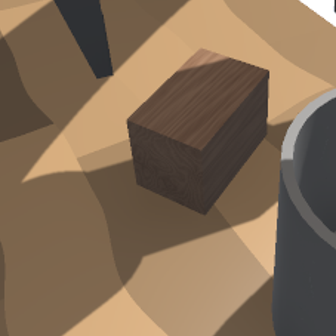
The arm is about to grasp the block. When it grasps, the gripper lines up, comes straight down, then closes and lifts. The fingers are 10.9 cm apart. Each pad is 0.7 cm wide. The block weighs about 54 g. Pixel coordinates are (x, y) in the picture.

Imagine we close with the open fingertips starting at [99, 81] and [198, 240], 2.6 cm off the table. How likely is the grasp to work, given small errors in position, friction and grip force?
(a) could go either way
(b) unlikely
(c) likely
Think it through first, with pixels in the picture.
Way in: clear.
The fingers overlap it by 1.4 cm from their tips.
They meet a corner or a slope.
That's too steep for friction to hold.
Answer: b
